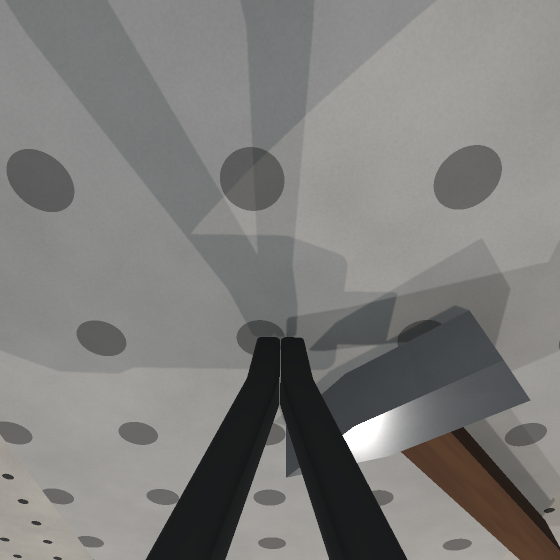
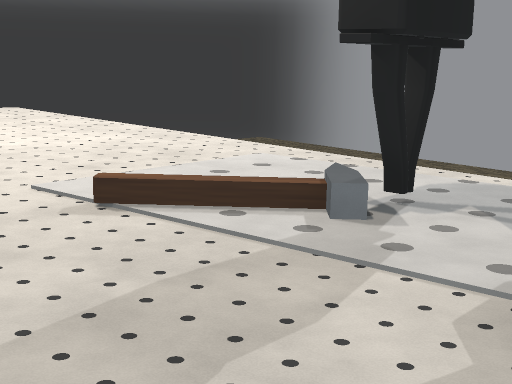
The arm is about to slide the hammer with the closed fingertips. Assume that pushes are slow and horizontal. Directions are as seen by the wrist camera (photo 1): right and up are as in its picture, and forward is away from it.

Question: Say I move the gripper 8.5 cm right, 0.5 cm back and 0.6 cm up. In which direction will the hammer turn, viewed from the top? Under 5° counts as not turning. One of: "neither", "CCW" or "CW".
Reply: CW

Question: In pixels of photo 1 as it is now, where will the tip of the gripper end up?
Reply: [536, 340]

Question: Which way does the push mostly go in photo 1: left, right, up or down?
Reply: right

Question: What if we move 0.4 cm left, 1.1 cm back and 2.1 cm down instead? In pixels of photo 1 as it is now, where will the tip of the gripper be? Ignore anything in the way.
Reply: [268, 427]

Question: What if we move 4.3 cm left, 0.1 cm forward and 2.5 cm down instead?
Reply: [157, 425]
